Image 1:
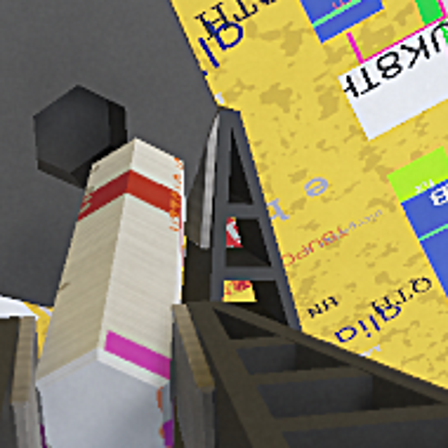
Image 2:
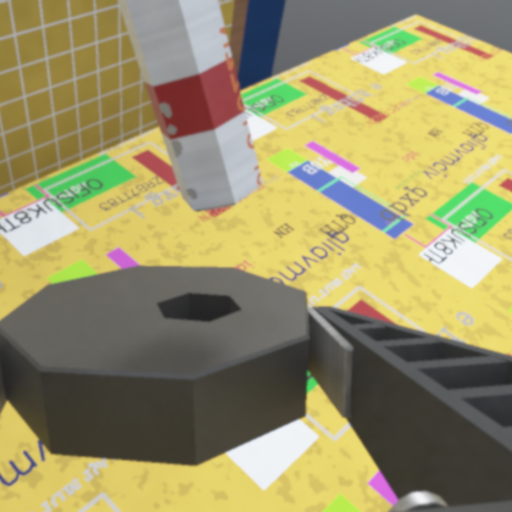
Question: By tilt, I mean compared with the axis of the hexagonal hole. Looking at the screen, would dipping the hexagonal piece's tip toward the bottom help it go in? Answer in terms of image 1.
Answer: Yes
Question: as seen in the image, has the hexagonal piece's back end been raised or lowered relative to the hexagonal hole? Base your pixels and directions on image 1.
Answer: it's been lowered.
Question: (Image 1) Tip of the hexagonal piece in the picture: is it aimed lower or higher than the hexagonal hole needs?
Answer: higher
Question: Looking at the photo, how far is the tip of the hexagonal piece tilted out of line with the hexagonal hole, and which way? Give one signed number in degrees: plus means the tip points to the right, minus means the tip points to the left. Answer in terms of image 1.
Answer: 17°
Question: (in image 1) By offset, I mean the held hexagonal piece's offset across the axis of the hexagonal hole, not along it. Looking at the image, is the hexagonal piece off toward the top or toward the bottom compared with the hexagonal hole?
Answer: It's off toward the bottom of the image.
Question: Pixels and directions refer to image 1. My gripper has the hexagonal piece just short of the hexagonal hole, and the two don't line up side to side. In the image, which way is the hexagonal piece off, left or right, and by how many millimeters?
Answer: Right, 4.6 mm
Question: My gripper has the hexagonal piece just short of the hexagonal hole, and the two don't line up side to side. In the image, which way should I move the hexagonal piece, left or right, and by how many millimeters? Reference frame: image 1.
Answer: Left, 4.6 mm
